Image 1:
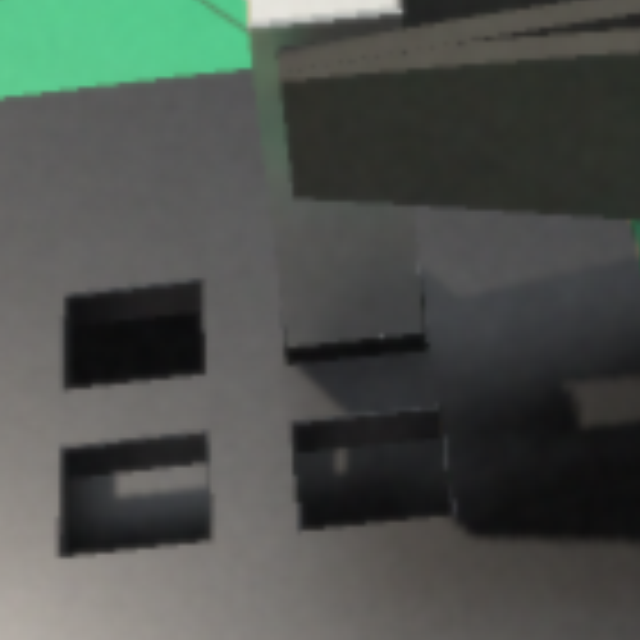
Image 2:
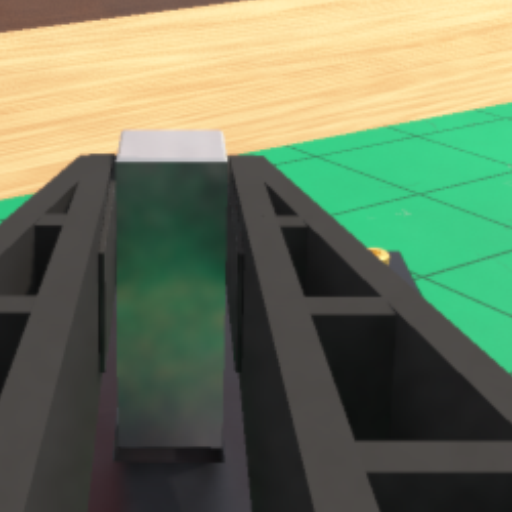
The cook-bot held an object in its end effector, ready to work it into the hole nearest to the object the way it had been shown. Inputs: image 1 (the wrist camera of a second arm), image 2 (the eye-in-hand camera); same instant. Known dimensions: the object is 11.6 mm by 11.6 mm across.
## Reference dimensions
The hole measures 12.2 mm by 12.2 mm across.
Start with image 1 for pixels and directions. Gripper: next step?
It's lined up and straight, so push it straight in.
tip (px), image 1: (350, 298)
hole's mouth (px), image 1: (353, 309)
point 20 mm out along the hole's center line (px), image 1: (335, 127)
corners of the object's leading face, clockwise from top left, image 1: (280, 261), (411, 248), (423, 335), (287, 350)
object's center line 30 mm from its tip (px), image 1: (323, 14)
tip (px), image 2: (170, 423)
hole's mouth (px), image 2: (169, 433)
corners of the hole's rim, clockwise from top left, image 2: (118, 407), (219, 408), (223, 461), (113, 461)
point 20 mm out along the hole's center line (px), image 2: (170, 272)
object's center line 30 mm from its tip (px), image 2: (171, 176)
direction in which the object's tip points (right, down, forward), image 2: [-0.01, 0.97, 0.25]
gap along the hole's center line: 1.2 mm
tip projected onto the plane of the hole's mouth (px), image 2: (170, 433)
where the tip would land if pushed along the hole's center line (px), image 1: (351, 308)
